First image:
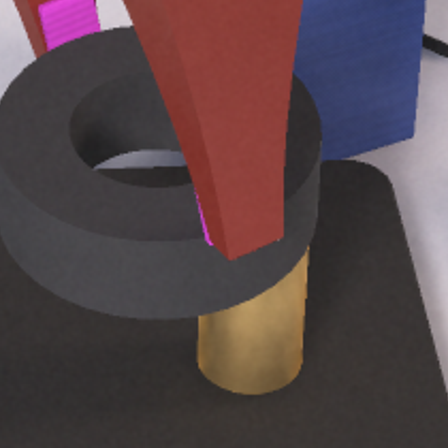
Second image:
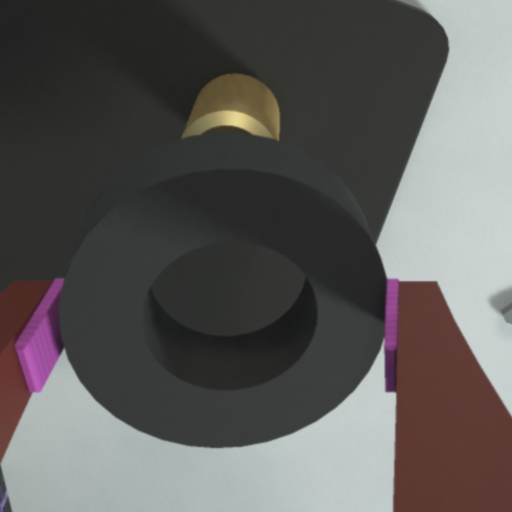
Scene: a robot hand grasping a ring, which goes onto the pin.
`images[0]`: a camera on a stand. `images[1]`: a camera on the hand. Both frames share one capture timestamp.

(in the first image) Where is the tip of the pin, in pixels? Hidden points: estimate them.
(256, 211)

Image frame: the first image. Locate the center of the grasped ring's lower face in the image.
(156, 206)

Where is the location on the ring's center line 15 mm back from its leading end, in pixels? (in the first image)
(156, 136)

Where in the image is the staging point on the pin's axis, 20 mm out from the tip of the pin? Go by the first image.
(261, 111)

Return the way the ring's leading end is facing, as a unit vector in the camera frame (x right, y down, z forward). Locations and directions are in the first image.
[0.04, 0.76, 0.65]

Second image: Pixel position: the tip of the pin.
(227, 162)

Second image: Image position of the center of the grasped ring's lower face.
(229, 269)

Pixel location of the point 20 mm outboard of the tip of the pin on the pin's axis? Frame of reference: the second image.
(220, 203)

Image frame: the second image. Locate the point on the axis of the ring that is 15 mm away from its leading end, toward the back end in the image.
(231, 313)

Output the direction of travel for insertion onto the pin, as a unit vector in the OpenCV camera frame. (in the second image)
[-0.14, -0.38, 0.92]

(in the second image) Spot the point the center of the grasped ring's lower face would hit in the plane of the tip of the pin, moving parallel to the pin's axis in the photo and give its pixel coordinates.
(230, 255)

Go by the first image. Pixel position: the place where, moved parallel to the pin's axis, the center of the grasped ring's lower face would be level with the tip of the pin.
(155, 235)

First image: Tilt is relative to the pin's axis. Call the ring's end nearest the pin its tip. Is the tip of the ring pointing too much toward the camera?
No

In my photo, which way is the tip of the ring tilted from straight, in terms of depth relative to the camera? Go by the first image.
Away from the camera

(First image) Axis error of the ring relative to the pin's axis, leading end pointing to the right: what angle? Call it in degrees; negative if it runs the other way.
1

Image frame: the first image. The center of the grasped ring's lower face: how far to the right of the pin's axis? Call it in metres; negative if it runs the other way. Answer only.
-0.0162

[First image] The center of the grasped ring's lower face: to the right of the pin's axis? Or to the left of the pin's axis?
left

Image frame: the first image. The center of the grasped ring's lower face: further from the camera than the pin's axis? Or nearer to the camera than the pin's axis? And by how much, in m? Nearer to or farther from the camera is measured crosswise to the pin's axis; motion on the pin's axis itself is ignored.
nearer, 0.0076 m

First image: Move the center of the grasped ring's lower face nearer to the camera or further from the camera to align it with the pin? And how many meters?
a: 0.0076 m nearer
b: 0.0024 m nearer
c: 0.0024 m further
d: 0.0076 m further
d
